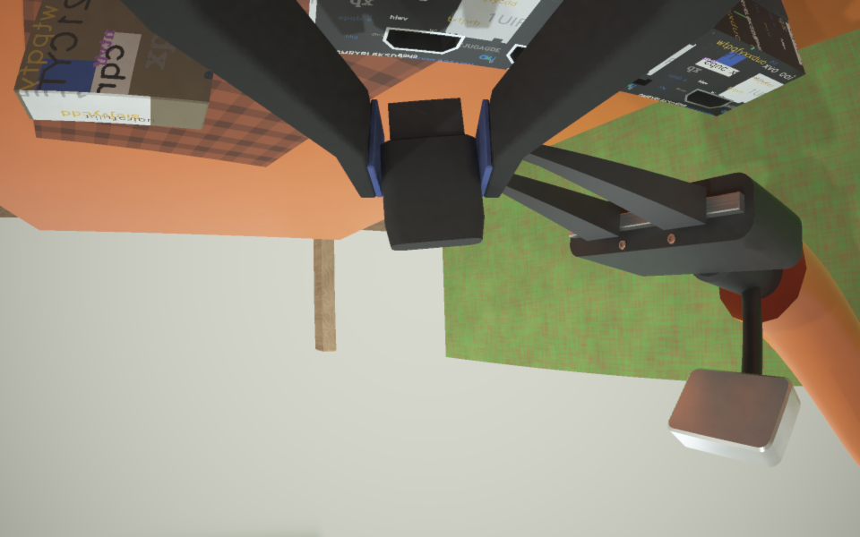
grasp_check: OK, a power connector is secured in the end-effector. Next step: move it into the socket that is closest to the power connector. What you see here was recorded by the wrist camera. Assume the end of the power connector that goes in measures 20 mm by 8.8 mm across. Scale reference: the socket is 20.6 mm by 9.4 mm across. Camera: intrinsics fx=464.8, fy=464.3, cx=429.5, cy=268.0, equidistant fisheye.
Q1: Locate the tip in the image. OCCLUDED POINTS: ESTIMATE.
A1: (424, 106)
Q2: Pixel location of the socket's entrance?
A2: (422, 41)
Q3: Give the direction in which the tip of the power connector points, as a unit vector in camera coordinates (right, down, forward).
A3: [-0.08, -0.99, 0.11]
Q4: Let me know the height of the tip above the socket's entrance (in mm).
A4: 18.5 mm
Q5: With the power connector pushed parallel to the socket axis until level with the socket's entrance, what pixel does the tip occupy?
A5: (422, 52)
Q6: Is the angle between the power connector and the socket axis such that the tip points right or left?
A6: Left
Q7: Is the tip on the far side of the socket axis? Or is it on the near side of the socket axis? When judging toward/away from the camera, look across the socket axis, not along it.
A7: Far side
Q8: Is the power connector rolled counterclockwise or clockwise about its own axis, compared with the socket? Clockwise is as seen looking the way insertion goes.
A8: Counterclockwise
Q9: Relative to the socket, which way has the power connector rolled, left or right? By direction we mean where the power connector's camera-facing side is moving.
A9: Left
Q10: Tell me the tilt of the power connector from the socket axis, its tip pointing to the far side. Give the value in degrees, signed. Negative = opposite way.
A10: 1
